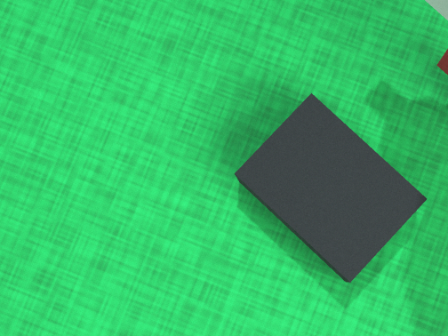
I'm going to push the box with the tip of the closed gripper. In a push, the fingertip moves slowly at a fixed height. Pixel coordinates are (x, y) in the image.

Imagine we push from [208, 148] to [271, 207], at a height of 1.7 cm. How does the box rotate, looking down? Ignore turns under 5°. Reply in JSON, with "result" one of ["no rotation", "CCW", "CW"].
{"result": "CCW"}
